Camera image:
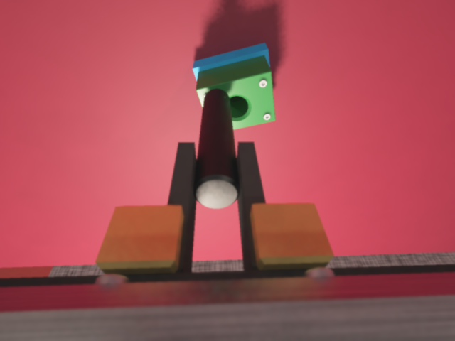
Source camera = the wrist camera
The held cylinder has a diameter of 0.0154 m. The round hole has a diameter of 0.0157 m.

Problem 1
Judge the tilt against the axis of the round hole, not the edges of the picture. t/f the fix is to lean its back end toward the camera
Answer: false
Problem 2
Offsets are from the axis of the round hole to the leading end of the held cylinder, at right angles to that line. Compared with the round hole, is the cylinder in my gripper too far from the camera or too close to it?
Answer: It's too close to the camera.
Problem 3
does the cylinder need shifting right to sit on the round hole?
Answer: yes
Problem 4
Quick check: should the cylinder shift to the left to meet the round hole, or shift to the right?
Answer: It should shift to the right.
